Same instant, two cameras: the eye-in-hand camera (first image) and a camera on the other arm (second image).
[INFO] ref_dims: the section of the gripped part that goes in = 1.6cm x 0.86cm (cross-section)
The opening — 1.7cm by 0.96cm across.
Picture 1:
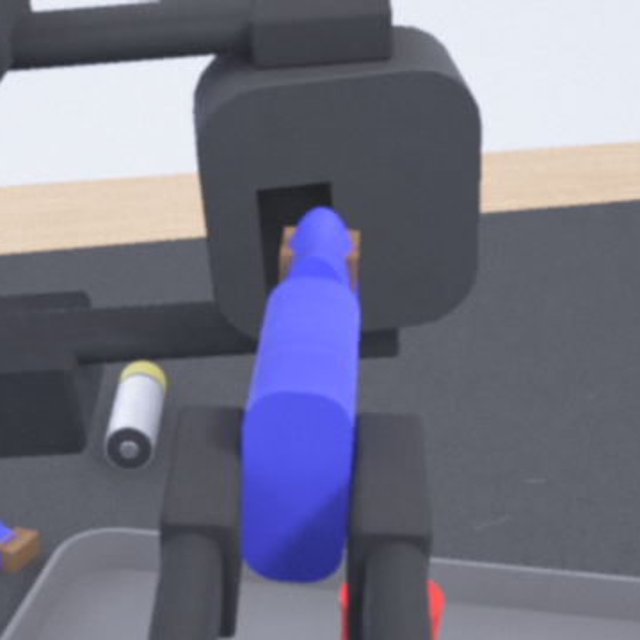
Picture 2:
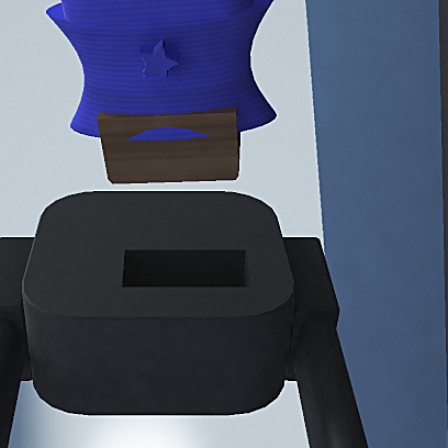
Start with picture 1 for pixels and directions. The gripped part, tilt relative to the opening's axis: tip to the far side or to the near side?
far side
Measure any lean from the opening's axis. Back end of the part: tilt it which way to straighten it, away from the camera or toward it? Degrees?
Away from the camera, 7°
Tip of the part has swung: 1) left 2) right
2
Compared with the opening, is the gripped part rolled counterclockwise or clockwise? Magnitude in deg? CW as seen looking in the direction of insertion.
clockwise, 6 degrees
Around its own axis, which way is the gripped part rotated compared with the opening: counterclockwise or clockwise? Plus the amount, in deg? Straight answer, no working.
clockwise, 6 degrees
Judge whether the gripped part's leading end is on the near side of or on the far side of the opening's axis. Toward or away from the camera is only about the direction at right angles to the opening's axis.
near side
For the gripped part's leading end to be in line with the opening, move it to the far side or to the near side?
far side
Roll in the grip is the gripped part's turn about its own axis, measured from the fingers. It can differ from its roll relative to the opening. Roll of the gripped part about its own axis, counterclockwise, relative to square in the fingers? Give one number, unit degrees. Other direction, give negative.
0
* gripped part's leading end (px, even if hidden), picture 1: [319, 289]
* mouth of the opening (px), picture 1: [298, 246]
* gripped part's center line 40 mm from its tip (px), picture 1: [298, 463]
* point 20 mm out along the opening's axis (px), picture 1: [314, 324]
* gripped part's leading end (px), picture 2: [176, 163]
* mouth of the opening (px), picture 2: [186, 267]
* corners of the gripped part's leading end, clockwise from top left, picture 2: [121, 148], [237, 144], [235, 180], [112, 184]
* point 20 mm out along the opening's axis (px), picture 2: [189, 126]
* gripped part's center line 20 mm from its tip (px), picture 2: [159, 6]
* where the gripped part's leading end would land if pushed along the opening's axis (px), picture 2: [174, 263]
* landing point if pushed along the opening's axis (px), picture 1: [306, 234]
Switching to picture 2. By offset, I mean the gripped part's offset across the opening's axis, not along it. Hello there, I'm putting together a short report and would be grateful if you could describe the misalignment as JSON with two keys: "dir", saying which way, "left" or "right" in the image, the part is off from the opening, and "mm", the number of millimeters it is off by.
{"dir": "left", "mm": 1.6}
